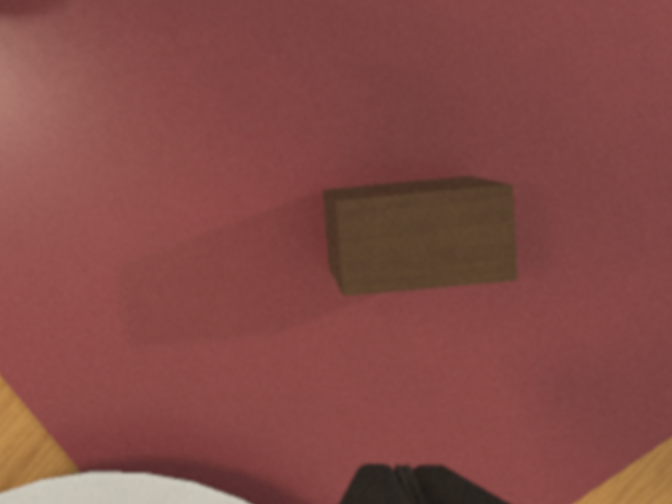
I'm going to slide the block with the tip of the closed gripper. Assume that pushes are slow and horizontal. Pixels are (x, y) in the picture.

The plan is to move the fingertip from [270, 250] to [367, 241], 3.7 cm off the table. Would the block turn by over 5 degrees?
No.
